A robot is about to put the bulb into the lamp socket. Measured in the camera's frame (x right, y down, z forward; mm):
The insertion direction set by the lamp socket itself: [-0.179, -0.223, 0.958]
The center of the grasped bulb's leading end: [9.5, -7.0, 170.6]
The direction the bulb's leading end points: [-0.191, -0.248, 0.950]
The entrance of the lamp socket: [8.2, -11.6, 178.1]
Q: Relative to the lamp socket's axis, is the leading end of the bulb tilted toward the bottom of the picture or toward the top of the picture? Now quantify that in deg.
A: Up, 1.5°
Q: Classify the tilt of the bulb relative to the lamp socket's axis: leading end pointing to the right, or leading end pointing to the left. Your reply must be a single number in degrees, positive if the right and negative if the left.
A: -0.7
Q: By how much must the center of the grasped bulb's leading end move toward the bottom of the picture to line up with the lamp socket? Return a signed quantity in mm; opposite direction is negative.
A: -3
